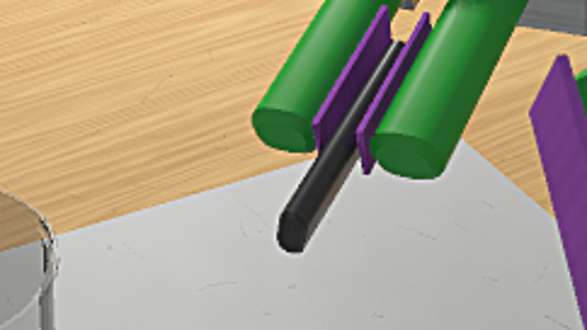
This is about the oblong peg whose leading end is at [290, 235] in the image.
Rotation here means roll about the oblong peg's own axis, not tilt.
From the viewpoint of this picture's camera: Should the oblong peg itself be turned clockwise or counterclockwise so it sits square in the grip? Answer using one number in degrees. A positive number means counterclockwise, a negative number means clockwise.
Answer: +17
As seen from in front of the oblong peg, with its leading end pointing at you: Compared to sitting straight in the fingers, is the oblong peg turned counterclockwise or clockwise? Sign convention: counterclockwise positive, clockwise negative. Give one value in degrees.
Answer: -17
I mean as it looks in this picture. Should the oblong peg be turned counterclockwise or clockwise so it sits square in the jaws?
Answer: counterclockwise
